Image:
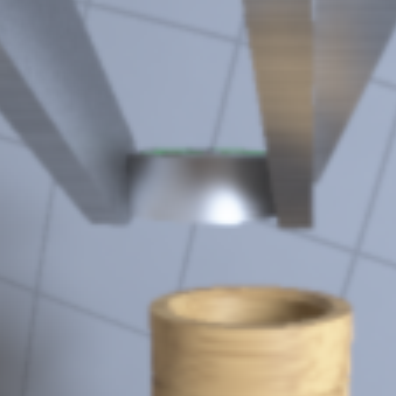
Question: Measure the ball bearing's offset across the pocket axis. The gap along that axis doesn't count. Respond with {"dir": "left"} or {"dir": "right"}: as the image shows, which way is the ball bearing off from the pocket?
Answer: {"dir": "left"}
